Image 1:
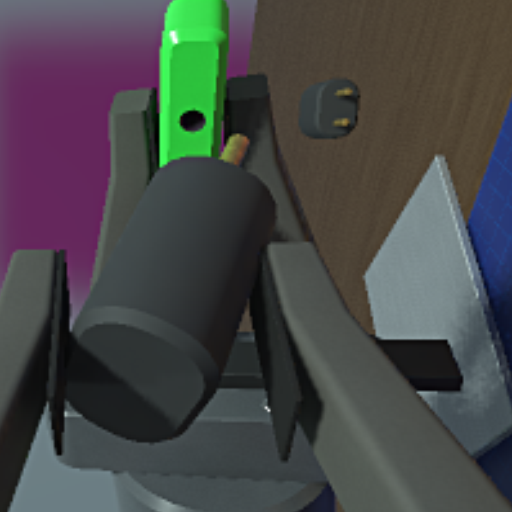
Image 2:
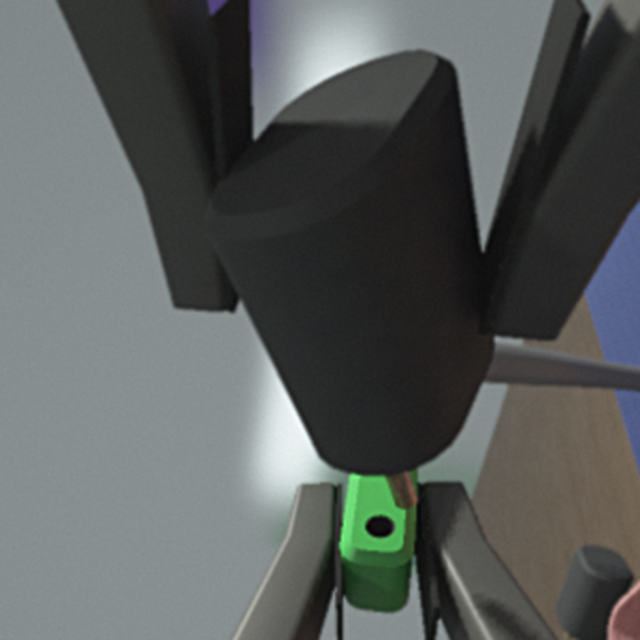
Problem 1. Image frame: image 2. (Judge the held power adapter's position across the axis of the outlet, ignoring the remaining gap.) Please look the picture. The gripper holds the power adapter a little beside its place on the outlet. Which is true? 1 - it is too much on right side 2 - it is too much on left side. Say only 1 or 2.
1
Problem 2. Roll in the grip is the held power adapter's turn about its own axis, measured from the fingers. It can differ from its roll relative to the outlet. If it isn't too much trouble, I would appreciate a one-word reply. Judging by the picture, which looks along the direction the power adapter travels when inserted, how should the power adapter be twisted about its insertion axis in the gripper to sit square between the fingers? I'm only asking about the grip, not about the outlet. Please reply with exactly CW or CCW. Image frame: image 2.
CCW
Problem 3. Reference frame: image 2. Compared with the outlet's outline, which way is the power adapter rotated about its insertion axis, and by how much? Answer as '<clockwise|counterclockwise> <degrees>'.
clockwise 18
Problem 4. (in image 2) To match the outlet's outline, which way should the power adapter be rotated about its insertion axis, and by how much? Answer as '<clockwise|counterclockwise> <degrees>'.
counterclockwise 18
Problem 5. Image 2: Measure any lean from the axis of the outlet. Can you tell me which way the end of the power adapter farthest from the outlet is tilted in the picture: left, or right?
Left
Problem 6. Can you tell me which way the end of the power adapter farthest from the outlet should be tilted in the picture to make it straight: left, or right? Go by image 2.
Right
